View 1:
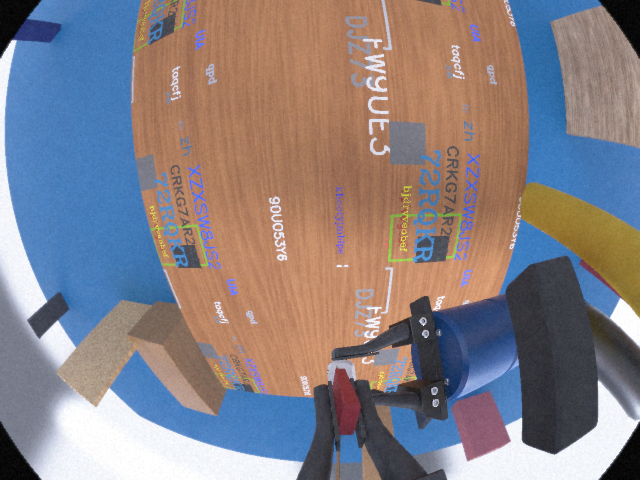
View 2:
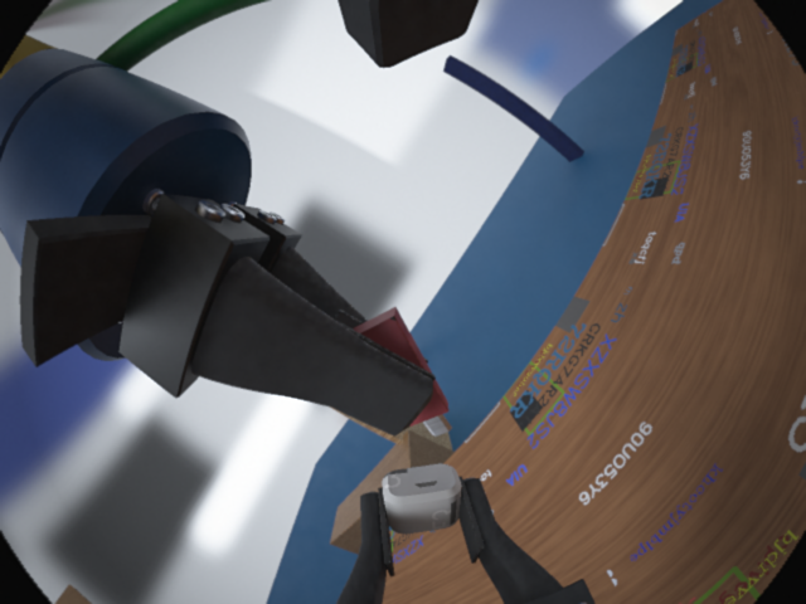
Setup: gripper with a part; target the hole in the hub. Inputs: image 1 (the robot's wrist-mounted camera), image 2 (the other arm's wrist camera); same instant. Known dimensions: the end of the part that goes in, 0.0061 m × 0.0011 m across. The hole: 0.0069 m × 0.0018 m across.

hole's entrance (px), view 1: (346, 377)
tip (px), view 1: (336, 370)
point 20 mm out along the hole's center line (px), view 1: (348, 381)
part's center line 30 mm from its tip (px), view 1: (345, 407)
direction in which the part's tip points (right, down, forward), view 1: [-0.05, 0.05, 1.00]
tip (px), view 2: (442, 432)
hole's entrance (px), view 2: (426, 484)
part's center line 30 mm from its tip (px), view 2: (386, 353)
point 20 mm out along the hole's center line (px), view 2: (424, 433)
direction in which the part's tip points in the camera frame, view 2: [0.50, 0.82, 0.27]
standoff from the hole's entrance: 15 mm
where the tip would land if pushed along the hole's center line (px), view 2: (442, 470)
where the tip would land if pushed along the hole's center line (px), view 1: (335, 368)
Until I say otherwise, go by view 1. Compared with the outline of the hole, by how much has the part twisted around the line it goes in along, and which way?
Clockwise, 12°.
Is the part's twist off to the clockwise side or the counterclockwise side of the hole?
clockwise
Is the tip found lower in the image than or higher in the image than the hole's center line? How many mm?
higher, 5 mm
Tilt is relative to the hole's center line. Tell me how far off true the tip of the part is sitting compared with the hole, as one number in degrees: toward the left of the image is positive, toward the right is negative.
5°
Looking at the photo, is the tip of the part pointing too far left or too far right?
It's pointing too far left.
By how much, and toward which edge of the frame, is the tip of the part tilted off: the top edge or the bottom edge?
26° toward the top edge
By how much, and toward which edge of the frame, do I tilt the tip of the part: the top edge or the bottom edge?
26° toward the bottom edge
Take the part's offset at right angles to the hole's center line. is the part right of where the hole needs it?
no
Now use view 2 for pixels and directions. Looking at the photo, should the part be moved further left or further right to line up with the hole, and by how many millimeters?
Further left, 5 mm
